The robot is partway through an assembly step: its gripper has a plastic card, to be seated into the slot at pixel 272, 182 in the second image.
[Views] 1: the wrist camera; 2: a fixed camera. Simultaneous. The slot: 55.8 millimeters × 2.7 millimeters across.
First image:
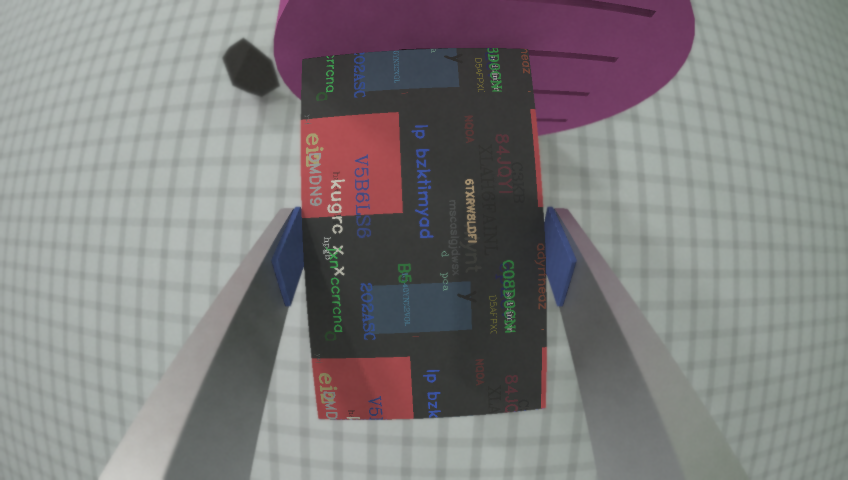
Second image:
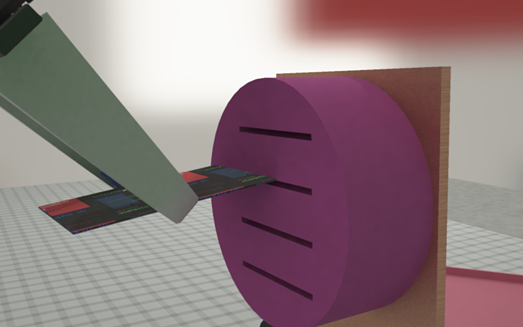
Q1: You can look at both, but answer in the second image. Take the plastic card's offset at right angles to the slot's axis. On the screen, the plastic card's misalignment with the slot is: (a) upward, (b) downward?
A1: (a) upward

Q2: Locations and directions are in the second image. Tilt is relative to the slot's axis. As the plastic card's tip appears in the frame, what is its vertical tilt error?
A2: Tip tilted up

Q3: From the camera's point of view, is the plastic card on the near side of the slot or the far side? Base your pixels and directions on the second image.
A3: The far side.

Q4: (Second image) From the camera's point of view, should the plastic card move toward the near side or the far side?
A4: Toward the near side.
